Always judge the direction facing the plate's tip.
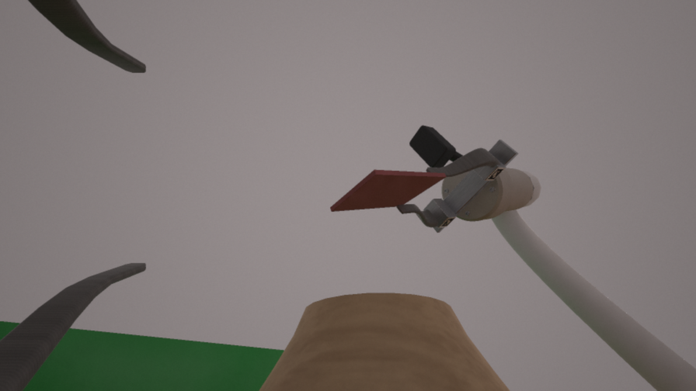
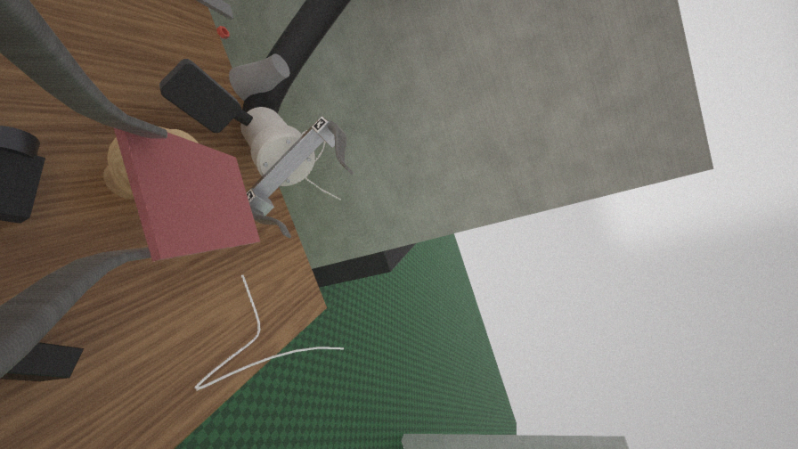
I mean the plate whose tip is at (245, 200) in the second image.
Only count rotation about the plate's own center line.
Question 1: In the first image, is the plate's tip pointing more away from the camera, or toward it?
Toward
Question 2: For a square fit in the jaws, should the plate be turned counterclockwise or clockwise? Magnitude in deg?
16° counterclockwise
